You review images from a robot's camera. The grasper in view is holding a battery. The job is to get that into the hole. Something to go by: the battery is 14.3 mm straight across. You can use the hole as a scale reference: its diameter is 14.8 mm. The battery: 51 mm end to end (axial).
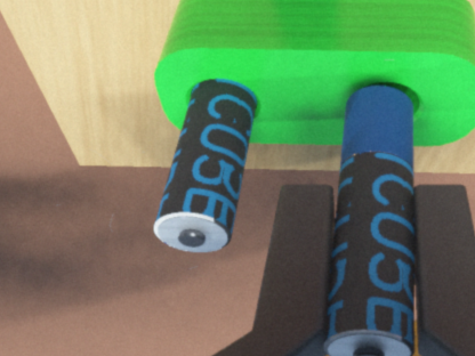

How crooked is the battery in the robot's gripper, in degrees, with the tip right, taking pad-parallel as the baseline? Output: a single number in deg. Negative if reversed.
+2

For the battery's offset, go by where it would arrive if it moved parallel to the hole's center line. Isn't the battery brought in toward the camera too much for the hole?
Yes

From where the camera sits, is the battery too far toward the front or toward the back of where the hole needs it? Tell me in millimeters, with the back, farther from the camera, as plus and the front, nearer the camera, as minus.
-4.5 mm

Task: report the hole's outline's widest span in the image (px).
67 px

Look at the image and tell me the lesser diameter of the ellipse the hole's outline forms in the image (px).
43 px

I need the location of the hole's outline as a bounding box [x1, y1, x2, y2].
[353, 84, 419, 127]

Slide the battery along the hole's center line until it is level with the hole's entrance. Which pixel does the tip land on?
(379, 93)

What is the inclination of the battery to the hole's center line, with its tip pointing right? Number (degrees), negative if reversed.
+1

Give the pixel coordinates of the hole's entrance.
(386, 106)

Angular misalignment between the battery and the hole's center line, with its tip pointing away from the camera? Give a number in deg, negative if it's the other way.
+1

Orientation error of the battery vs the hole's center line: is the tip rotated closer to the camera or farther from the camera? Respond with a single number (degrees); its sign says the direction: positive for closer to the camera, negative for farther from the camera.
-1

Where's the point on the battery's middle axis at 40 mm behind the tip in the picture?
(371, 290)

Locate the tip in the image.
(379, 107)

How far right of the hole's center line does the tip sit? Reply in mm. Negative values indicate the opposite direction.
-1.5

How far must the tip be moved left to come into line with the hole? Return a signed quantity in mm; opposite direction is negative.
-1.5

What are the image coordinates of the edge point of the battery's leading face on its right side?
(413, 108)

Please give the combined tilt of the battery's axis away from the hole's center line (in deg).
2°
